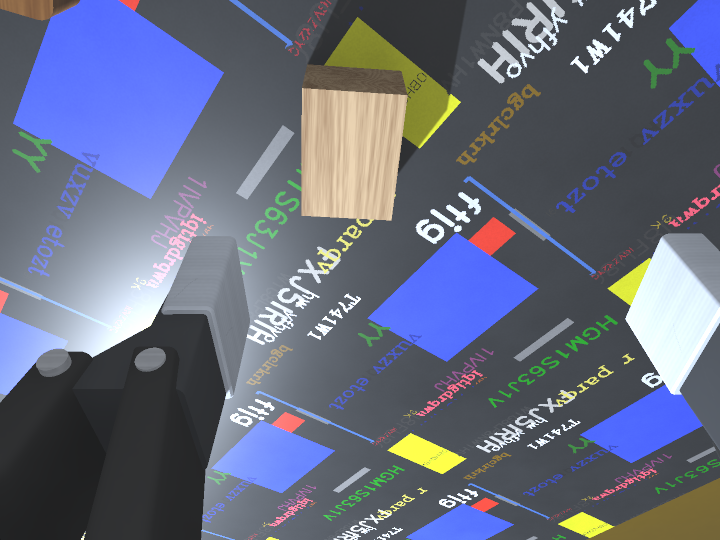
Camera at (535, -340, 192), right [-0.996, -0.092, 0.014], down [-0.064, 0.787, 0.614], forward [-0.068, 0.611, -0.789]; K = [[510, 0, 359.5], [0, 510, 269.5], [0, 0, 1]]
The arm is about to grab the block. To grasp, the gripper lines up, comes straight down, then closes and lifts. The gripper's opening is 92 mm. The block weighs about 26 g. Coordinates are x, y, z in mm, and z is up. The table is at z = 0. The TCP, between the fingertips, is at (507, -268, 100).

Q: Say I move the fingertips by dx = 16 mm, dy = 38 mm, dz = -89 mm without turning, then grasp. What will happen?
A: It's held firmly, and lifts cleanly.

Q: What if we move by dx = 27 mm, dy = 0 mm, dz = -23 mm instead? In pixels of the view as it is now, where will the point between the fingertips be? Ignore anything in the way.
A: (328, 218)

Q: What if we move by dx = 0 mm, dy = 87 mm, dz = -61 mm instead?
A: (384, 346)

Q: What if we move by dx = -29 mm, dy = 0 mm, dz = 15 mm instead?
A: (588, 334)

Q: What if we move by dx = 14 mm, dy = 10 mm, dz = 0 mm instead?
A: (377, 307)
